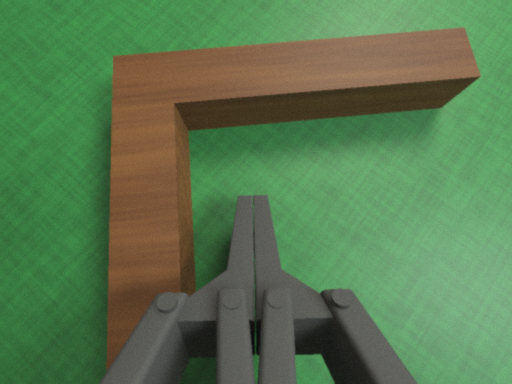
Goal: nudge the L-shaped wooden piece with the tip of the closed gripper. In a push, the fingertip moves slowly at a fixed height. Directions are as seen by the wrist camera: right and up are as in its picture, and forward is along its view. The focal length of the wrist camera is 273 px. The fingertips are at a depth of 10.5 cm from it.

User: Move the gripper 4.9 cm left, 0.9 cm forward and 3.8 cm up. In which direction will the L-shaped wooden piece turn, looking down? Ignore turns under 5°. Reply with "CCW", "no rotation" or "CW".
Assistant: CW

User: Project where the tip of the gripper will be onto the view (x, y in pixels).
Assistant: (136, 122)

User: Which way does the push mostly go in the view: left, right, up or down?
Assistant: left

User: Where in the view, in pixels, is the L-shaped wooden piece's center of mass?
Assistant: (244, 134)

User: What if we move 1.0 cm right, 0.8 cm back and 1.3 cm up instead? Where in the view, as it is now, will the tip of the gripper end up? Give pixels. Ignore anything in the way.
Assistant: (280, 180)

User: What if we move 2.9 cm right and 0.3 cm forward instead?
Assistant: (327, 214)

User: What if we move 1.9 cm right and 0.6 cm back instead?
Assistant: (305, 216)
